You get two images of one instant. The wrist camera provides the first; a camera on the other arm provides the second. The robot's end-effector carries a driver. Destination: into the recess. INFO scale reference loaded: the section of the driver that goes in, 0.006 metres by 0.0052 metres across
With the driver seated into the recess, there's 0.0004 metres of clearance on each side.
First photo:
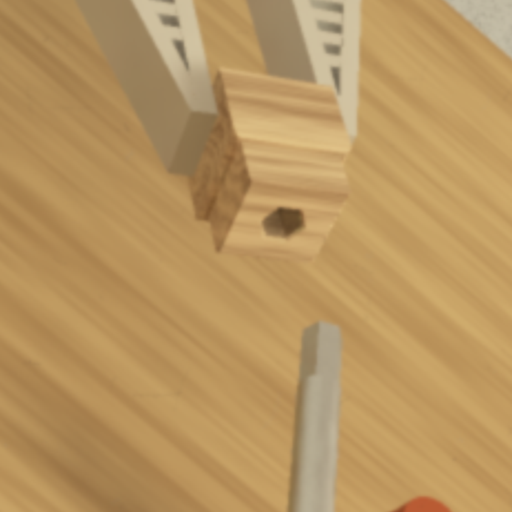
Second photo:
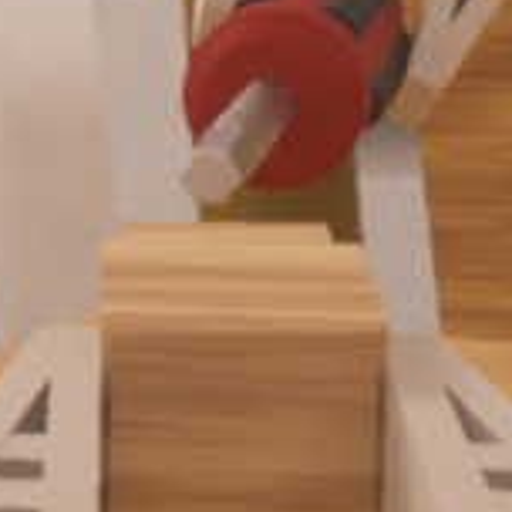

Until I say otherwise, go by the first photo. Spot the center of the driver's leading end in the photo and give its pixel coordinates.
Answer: [322, 333]

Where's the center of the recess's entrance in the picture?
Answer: [282, 224]

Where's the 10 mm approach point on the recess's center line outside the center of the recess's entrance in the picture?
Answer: [295, 272]

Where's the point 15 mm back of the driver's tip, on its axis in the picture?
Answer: [316, 418]

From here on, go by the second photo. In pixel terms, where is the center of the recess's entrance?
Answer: [221, 312]

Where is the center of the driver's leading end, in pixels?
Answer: [208, 177]

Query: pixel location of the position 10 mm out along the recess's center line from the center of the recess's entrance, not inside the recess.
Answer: [214, 267]

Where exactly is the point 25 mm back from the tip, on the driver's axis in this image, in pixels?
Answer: [252, 123]

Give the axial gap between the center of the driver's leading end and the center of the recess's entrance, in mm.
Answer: 25

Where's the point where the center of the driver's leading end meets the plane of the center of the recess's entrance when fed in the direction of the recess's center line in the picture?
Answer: [225, 273]

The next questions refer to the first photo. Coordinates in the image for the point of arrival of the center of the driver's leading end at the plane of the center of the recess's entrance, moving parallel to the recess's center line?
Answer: [289, 208]

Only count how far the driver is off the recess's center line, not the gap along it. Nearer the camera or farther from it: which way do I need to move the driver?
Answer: Farther from it.

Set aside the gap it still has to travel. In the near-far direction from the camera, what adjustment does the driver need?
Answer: Move it farther from the camera.

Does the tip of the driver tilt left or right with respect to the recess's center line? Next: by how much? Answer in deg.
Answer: 14° right

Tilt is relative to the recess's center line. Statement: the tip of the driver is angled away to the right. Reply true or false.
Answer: true

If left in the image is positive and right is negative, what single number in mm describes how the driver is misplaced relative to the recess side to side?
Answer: -2 mm

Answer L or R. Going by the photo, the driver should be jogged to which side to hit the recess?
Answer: L
